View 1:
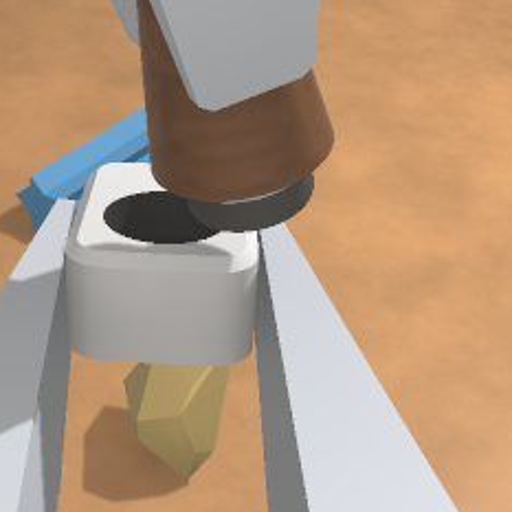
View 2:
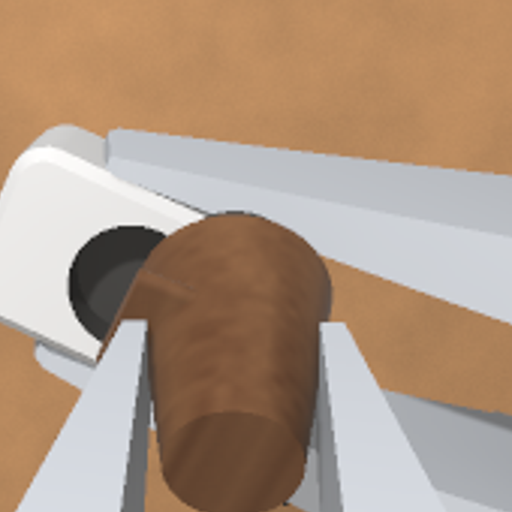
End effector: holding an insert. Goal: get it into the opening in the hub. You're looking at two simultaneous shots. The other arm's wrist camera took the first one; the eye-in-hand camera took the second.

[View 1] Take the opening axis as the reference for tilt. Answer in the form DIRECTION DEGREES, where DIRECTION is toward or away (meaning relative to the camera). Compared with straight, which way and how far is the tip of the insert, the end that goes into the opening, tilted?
away 10
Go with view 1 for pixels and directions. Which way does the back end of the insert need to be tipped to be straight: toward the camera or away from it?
The back end needs to be tipped away from the camera.
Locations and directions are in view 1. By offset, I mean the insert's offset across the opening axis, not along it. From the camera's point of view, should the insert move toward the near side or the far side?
Toward the far side.
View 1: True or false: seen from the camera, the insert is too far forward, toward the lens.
True
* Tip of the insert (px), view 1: [252, 196]
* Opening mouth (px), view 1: [166, 216]
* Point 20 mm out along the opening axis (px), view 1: [169, 79]
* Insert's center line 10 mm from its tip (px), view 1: [237, 129]
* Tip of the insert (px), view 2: [234, 264]
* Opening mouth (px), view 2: [133, 289]
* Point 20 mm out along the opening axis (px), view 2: [110, 342]
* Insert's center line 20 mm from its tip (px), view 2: [234, 363]
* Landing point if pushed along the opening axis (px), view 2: [239, 246]
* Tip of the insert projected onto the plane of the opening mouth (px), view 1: [249, 251]
